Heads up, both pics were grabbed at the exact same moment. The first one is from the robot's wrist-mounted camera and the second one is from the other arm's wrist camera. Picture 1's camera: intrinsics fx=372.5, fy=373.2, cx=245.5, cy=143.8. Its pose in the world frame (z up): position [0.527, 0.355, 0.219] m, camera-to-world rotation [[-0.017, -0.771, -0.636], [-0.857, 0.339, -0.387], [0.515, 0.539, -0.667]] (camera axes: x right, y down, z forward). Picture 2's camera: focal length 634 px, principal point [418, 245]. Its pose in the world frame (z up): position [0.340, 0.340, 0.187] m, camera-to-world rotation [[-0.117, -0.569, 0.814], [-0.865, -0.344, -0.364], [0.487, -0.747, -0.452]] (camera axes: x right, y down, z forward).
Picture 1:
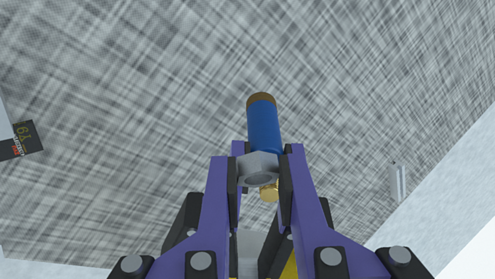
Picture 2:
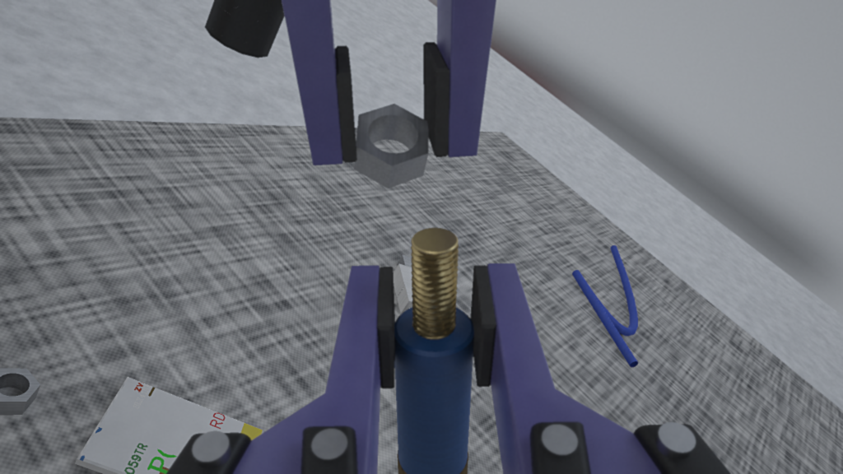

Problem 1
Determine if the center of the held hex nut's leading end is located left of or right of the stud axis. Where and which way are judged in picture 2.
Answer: left
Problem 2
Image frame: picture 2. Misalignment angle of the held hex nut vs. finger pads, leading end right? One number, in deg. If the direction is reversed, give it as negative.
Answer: -5
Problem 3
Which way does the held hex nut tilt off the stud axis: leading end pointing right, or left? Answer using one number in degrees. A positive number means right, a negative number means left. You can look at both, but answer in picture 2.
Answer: -8
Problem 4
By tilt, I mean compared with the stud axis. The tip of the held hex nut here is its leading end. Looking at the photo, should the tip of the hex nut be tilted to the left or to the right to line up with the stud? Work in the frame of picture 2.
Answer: To the right.
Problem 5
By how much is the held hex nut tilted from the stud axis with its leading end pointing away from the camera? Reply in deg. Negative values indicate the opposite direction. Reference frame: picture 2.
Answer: 24
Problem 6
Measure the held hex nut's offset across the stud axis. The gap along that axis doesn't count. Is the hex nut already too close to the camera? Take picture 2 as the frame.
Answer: No
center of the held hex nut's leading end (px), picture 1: [255, 160]
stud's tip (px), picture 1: [270, 195]
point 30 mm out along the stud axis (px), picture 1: [277, 267]
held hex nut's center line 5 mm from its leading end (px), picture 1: [257, 174]
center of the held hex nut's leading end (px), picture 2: [389, 157]
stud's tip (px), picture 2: [434, 239]
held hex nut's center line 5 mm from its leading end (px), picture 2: [392, 140]
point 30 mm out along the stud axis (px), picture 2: [436, 58]
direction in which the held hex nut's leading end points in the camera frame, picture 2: [-0.14, 0.52, 0.84]
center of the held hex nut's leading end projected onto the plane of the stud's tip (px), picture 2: [390, 180]
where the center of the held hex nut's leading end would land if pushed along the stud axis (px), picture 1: [254, 150]
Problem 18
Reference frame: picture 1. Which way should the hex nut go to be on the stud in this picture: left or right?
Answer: right
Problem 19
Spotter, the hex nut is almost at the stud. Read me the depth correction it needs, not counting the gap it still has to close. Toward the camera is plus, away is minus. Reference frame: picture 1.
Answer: -21.9 mm
